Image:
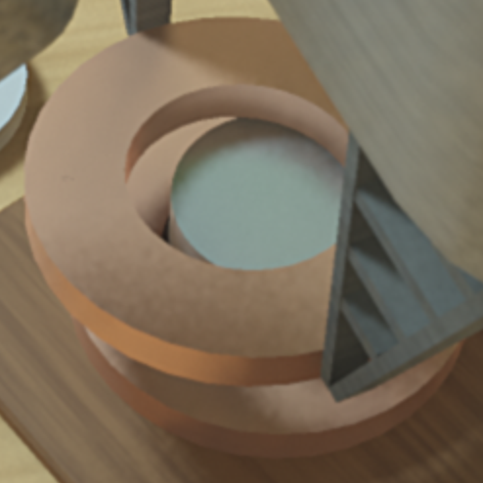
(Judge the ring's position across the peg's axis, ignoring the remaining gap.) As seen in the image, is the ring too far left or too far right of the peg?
Too far left

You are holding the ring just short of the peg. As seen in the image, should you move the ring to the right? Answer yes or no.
Yes

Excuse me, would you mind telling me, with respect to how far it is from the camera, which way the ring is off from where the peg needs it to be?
Too near the camera

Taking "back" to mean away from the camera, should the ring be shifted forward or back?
back

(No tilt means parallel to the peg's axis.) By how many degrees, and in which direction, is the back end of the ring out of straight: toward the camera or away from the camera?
2°, away from the camera

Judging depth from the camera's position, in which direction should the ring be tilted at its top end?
Toward the camera's position
